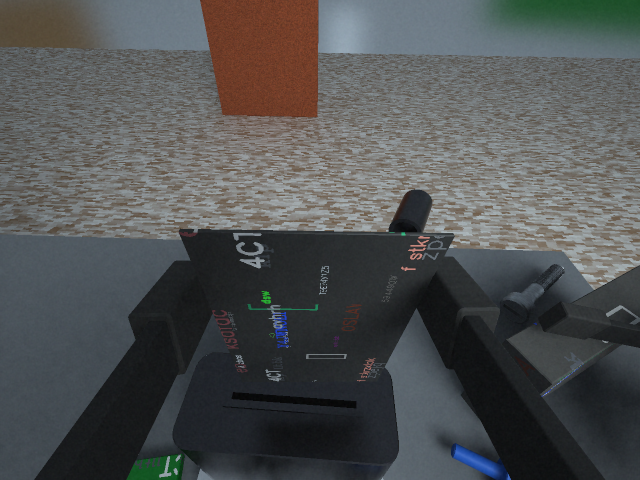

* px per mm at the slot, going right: 2.2
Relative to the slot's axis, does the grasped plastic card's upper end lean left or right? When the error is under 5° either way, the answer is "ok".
ok
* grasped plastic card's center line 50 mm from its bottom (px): (313, 320)
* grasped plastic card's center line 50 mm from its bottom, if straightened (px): (308, 307)
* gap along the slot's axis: 21 mm
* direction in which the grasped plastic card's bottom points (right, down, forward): [-0.04, 0.67, 0.74]
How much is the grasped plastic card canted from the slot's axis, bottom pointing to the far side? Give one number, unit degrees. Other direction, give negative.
5
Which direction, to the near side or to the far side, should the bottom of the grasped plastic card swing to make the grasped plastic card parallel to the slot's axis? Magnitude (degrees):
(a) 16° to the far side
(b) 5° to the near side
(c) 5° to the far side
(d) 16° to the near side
b
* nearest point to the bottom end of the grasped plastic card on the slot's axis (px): (291, 379)
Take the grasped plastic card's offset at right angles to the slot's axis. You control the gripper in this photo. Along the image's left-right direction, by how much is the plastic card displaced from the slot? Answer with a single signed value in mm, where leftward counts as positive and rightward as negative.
-7 mm
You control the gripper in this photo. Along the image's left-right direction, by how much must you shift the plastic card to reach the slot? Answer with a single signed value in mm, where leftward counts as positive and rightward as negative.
+7 mm
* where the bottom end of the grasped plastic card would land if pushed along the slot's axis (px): (310, 401)
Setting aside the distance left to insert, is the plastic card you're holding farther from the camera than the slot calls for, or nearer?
Nearer
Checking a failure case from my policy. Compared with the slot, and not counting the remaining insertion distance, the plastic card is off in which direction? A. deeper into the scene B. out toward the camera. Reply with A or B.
B
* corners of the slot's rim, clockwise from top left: (233, 392), (356, 401), (356, 408), (231, 399)
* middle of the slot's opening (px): (293, 400)
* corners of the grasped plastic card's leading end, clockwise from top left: (246, 379), (373, 379), (373, 381), (245, 382)
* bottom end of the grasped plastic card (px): (310, 380)
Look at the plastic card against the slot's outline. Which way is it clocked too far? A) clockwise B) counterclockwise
B
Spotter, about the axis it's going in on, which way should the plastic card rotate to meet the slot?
Clockwise
